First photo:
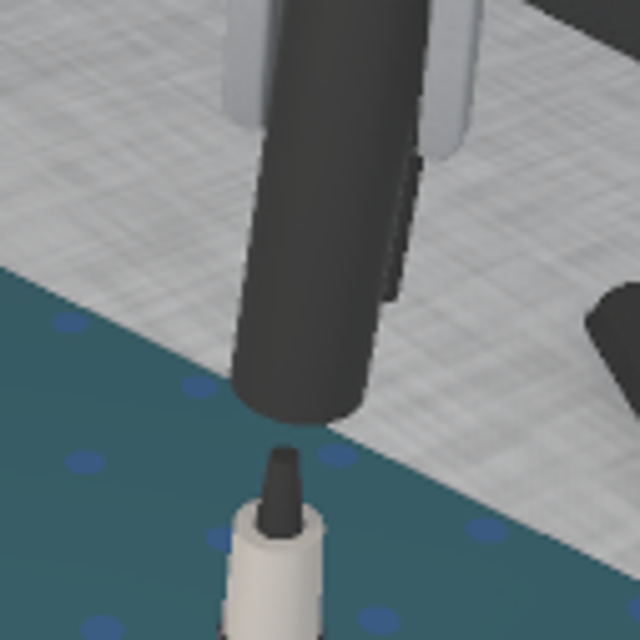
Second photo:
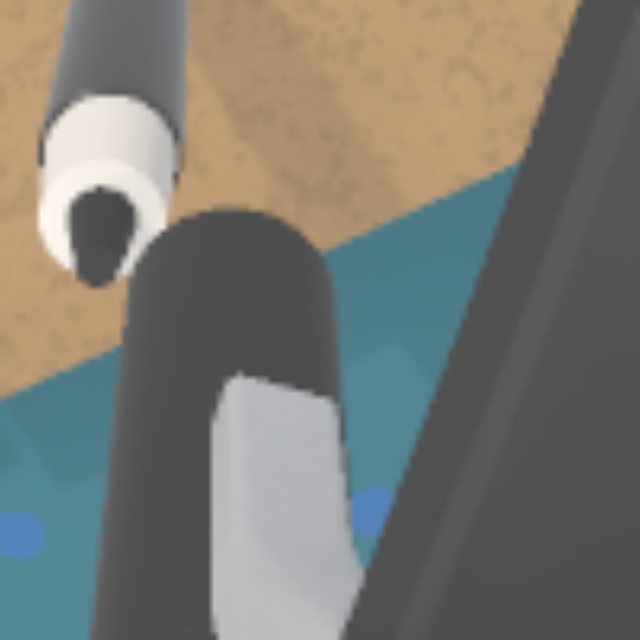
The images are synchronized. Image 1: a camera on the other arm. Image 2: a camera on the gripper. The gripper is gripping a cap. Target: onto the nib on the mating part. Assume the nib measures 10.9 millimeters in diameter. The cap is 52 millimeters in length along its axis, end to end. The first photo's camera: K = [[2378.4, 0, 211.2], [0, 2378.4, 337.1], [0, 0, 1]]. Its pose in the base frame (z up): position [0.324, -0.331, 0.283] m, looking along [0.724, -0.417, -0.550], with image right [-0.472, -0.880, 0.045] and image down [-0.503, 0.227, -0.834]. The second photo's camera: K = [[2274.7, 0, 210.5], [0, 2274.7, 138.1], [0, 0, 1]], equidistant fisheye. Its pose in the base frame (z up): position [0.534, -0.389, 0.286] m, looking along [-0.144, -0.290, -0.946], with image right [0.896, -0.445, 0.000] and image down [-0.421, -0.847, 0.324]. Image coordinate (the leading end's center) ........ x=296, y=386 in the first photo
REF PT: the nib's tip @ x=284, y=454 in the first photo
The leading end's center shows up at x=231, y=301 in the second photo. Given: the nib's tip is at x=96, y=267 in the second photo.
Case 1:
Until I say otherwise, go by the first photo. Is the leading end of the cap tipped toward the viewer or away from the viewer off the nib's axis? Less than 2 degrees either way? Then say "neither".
neither
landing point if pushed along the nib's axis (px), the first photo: x=295, y=402
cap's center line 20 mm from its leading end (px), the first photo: x=322, y=233
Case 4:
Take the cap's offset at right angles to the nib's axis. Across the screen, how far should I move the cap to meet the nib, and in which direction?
0.8 mm to the left
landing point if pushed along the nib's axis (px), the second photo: x=230, y=289
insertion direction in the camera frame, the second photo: [0.00, -0.32, 0.95]
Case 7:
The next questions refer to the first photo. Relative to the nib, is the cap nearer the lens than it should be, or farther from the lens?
Farther
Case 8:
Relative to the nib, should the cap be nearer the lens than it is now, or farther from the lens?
Nearer
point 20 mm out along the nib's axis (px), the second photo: x=82, y=383
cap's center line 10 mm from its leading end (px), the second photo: x=230, y=367
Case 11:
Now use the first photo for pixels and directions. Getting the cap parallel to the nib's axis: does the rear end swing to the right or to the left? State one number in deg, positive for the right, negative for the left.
-4
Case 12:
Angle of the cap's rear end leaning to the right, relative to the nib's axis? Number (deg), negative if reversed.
4
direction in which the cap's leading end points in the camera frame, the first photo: [-0.11, 0.82, 0.56]
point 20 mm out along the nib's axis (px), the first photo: x=296, y=297
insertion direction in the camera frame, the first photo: [-0.05, 0.83, 0.55]
